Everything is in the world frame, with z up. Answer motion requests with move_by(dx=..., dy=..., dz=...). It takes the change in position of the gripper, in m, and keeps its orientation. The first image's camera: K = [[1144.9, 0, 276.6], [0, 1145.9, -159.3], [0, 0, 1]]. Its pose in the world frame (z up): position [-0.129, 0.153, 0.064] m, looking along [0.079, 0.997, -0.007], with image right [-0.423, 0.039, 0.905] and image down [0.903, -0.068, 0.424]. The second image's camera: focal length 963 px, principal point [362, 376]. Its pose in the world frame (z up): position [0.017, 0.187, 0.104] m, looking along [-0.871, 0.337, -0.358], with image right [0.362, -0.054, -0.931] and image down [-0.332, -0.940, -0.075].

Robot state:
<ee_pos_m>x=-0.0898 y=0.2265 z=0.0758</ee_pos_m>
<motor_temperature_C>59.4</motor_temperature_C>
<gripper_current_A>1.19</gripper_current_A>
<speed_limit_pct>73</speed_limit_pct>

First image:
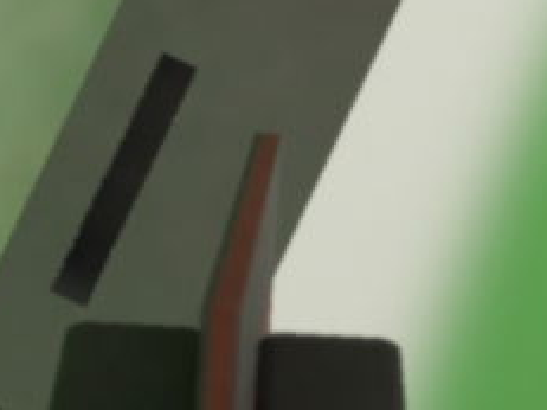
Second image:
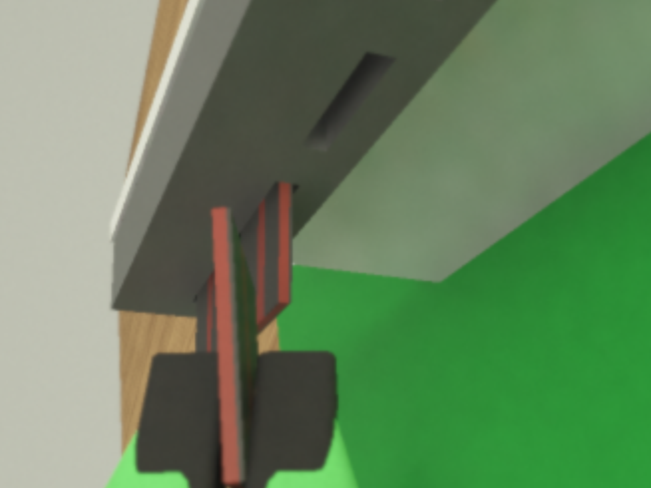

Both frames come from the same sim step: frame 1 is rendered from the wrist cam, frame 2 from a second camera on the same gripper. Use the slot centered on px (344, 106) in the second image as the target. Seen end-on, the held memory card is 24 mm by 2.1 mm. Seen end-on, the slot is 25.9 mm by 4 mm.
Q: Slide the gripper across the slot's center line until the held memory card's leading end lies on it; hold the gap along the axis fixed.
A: move_by(dx=0.0034, dy=-0.0004, dz=-0.0135)
